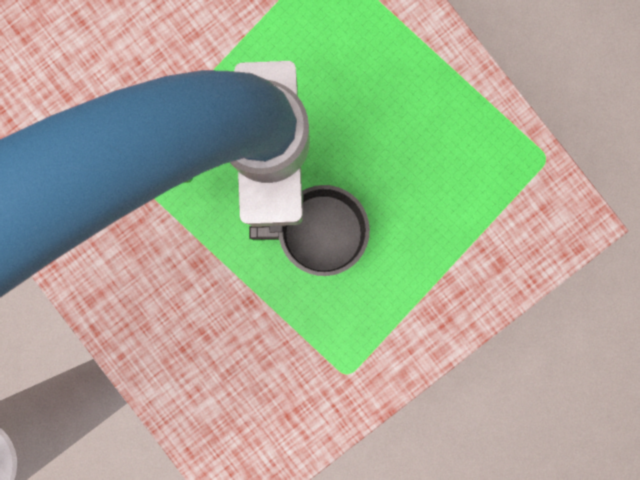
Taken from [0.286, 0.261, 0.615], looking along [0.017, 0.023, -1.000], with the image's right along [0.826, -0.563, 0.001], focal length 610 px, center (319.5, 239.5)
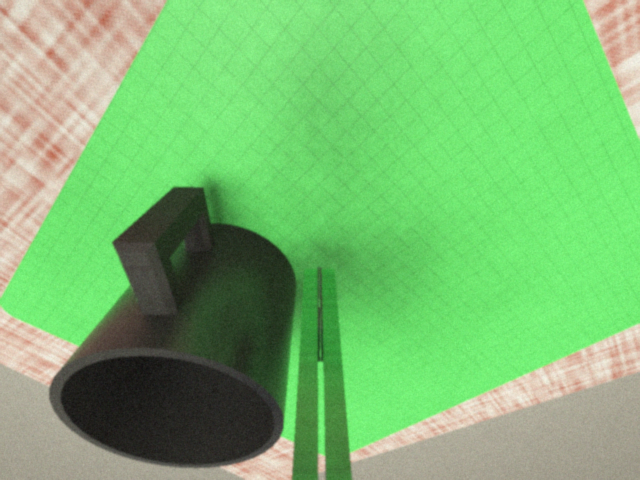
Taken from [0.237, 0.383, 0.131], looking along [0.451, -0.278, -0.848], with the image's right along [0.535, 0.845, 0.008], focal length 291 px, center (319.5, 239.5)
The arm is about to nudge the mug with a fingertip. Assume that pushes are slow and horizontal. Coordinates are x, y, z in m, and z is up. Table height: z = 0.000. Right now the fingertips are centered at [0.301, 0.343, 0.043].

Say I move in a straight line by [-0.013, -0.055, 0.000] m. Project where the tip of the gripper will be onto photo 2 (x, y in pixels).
[195, 316]

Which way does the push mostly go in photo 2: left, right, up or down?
left

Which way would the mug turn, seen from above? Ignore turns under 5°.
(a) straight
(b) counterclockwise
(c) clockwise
b
